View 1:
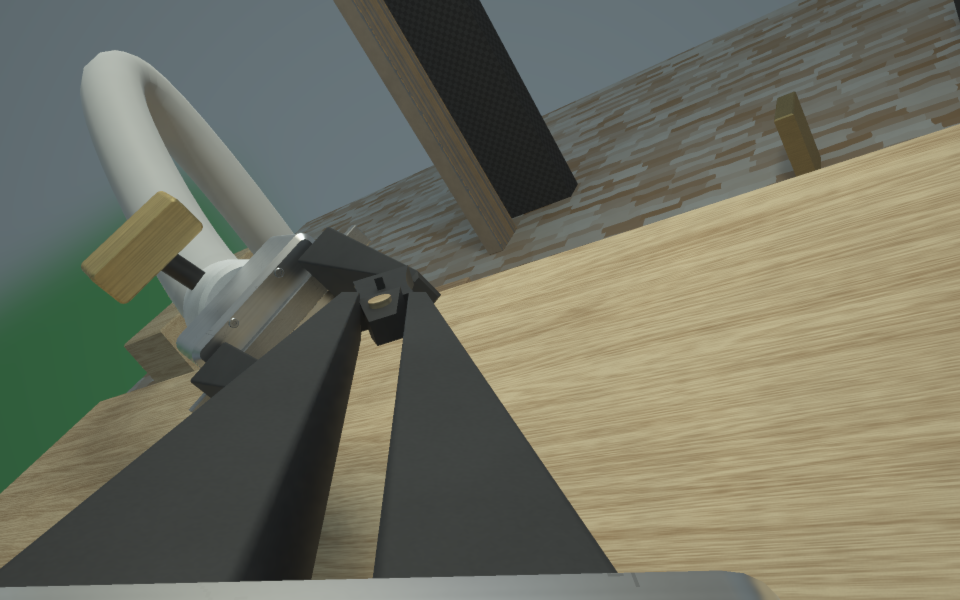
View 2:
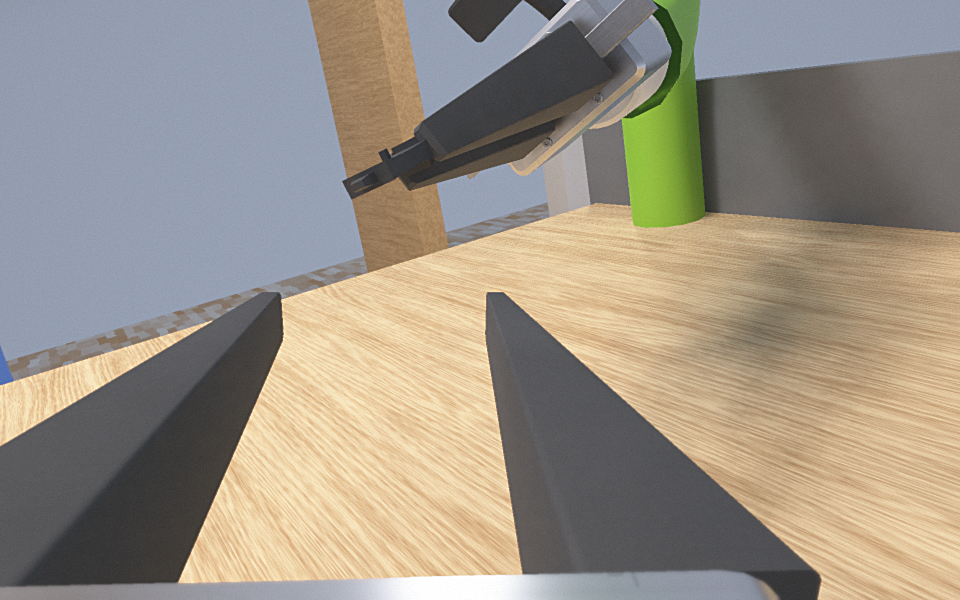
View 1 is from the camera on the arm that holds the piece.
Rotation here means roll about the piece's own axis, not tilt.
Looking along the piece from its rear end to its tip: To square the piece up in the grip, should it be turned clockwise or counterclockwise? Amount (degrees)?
17 degrees clockwise

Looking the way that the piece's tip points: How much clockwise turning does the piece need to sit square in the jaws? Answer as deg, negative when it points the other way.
17

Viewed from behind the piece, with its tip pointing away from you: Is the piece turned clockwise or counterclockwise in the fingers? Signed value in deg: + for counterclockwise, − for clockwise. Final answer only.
17

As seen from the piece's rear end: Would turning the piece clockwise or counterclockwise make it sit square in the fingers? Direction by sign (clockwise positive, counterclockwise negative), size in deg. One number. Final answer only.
17
